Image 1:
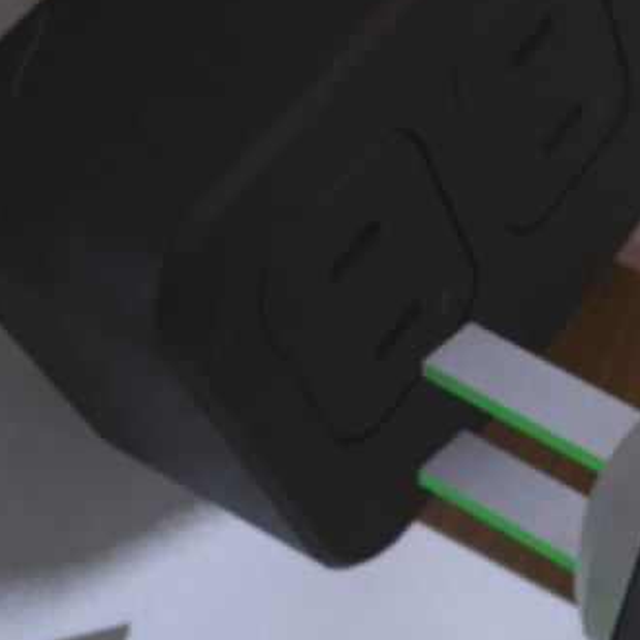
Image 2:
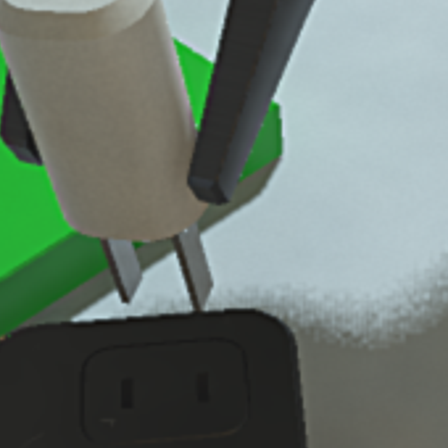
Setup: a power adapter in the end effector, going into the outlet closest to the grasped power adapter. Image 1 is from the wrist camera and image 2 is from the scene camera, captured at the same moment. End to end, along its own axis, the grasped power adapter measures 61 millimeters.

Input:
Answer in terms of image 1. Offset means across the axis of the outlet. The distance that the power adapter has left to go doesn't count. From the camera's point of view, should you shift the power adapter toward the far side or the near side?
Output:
The far side
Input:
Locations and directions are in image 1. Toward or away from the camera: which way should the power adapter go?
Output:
Away from the camera
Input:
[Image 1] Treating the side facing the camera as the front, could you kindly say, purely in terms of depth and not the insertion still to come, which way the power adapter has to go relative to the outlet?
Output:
Toward the back
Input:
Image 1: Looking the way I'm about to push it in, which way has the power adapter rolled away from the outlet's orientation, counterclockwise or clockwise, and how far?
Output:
Clockwise, 21°.
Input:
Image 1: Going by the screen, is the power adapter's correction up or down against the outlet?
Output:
The correction is up on the screen.
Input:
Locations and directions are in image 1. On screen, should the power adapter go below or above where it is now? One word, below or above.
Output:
above
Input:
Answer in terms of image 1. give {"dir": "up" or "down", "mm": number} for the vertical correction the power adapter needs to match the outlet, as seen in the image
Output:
{"dir": "up", "mm": 6.3}
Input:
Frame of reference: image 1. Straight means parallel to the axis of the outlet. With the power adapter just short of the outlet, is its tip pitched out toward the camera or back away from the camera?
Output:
Out toward the camera
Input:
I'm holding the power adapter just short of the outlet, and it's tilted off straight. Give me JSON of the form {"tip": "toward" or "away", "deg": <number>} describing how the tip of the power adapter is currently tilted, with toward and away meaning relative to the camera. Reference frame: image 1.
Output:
{"tip": "toward", "deg": 6}
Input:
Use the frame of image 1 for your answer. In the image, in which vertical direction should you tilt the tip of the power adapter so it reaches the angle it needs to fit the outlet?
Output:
Down
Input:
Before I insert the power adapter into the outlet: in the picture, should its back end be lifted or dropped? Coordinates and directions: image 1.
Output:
Lifted
